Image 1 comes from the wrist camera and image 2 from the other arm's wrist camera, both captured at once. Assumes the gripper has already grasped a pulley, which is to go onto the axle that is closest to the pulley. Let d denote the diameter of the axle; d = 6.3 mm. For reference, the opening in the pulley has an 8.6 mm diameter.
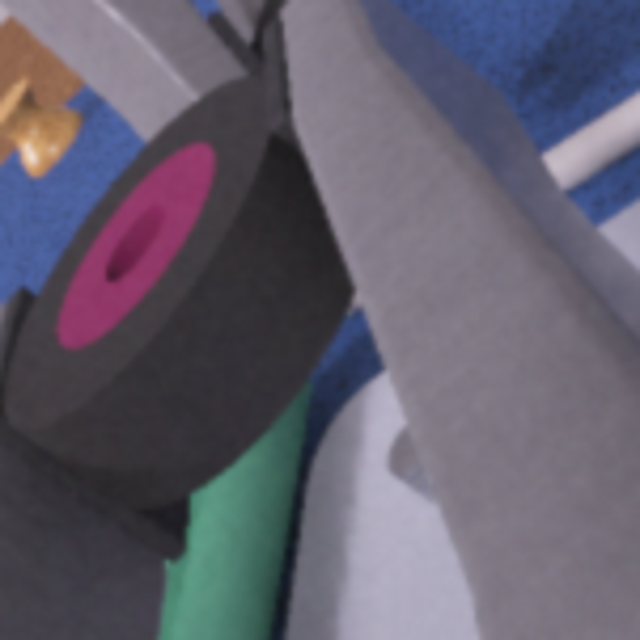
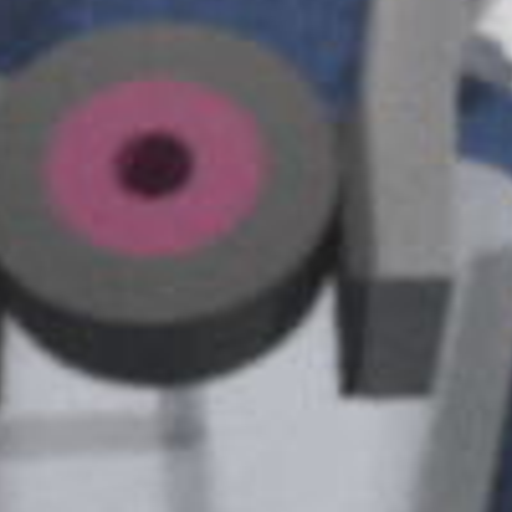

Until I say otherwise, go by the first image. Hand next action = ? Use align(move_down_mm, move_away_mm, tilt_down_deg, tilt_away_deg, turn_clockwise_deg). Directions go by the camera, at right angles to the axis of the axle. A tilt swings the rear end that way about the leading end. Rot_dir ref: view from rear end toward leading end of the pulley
align(-0.1, 0.5, 0, 0, 0)
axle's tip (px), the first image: (409, 445)
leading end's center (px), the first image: (243, 323)
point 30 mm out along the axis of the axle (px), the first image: (170, 267)
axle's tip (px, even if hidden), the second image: (176, 354)
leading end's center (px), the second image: (163, 244)
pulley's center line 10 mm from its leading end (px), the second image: (155, 184)
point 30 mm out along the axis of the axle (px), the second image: (158, 195)
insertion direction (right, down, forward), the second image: [0.01, 0.39, 0.92]
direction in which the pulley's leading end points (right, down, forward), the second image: [0.02, 0.39, 0.92]
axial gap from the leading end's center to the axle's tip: 21.2 mm
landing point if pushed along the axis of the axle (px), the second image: (175, 350)
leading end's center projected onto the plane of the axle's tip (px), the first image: (411, 448)
